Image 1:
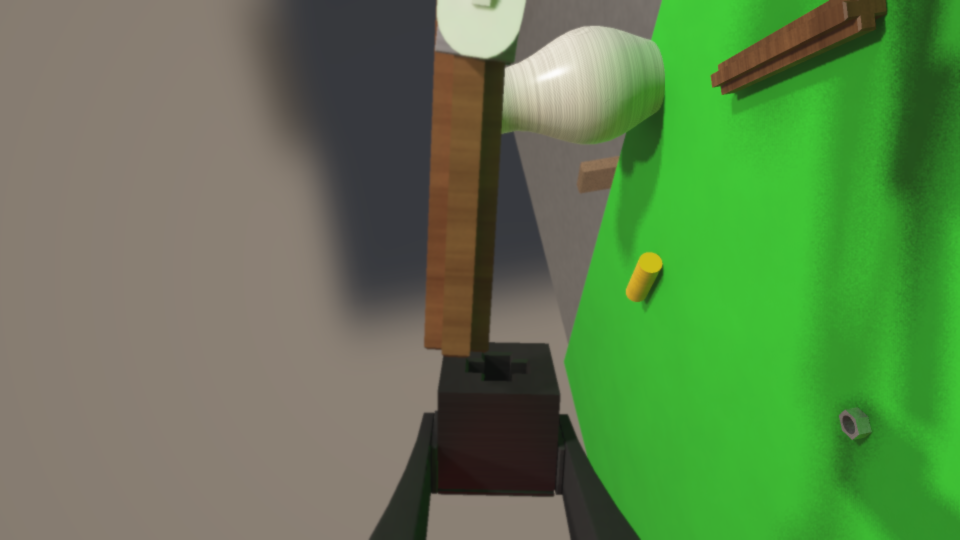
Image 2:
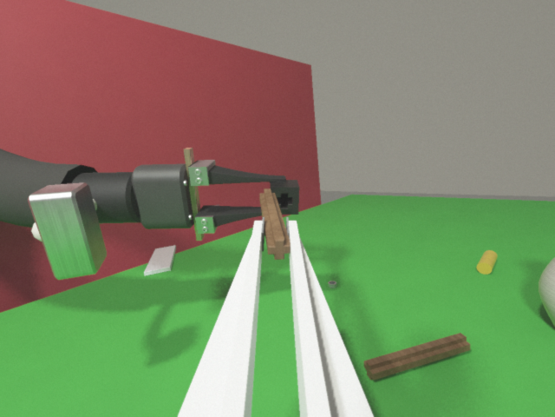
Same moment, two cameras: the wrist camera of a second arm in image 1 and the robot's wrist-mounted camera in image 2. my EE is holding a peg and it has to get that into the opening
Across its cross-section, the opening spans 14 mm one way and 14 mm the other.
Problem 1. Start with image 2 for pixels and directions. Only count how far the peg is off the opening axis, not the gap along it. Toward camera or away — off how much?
9.2 mm toward the camera.
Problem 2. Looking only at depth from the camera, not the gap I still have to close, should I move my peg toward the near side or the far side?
Toward the far side.
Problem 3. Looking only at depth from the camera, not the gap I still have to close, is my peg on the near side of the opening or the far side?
It's on the near side.
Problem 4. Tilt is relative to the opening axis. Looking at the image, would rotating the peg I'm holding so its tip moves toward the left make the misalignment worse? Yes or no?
Yes
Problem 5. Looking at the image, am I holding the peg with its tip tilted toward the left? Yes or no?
Yes
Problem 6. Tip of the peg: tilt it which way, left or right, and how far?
6° to the right
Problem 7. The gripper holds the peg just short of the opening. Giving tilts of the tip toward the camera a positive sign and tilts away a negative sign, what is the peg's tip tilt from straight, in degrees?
+2°
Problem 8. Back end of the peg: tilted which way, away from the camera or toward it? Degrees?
Away from the camera, 2°
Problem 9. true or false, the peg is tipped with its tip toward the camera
true
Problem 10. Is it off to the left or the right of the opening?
left
